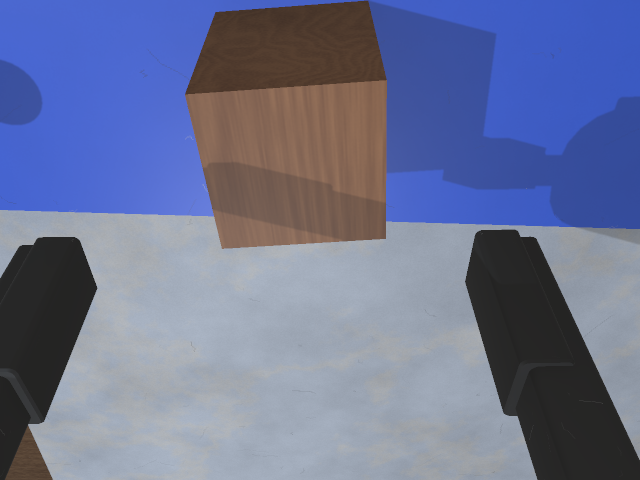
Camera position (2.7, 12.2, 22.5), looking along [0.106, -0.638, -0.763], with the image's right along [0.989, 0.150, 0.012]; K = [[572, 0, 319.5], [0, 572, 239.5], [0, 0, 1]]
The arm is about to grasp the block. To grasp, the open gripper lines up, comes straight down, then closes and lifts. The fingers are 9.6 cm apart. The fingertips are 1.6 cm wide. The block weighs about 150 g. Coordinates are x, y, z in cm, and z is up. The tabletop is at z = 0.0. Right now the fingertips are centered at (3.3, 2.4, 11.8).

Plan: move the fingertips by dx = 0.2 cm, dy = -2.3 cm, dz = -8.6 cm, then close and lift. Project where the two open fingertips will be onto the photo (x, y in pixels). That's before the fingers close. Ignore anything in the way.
(164, 159) and (408, 155)

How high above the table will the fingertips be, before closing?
3.2 cm

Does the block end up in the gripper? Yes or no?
Yes

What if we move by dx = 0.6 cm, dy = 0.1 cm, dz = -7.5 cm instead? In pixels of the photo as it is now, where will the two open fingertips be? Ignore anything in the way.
(170, 118) and (442, 113)

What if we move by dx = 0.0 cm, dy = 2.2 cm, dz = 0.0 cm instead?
(79, 192) and (500, 185)

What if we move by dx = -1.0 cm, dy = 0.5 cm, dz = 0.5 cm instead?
(38, 258) and (442, 251)
